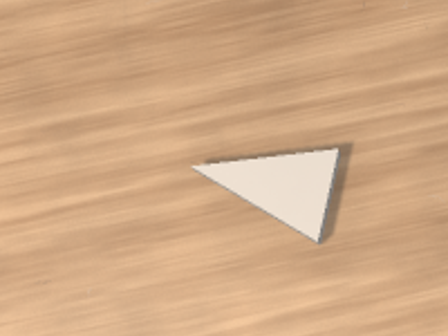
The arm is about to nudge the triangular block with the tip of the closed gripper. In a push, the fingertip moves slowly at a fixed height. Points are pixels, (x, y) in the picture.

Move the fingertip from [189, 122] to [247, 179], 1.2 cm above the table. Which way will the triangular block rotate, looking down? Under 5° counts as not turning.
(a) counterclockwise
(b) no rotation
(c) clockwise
a
